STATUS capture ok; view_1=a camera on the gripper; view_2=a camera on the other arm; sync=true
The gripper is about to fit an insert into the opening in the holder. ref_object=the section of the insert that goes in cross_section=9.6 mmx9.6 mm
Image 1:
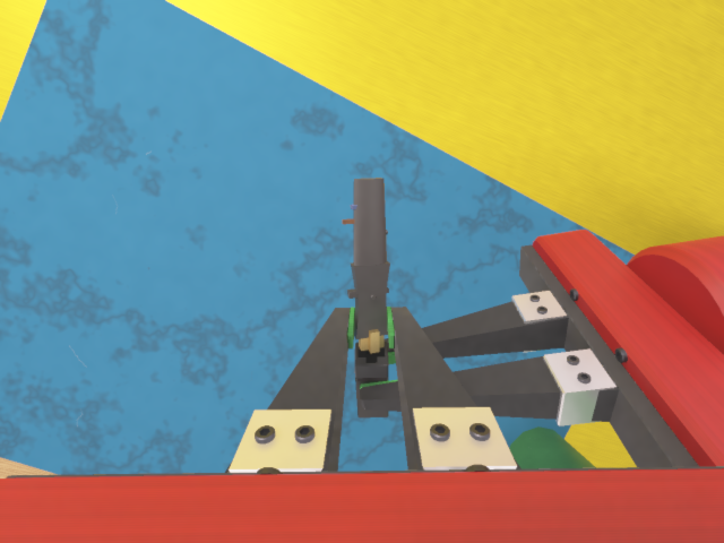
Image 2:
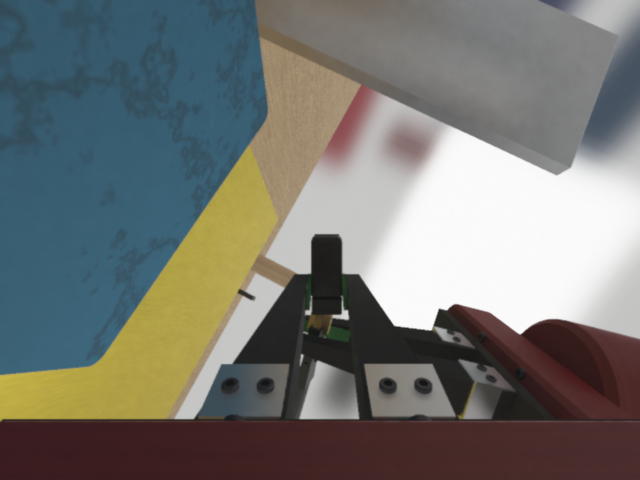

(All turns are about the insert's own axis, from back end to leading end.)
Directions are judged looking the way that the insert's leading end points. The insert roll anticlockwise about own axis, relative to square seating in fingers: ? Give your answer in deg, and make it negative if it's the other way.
17
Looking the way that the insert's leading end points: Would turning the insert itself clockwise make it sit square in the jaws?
yes
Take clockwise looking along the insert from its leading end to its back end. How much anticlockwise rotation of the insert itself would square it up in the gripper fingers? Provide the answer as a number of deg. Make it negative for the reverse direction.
17
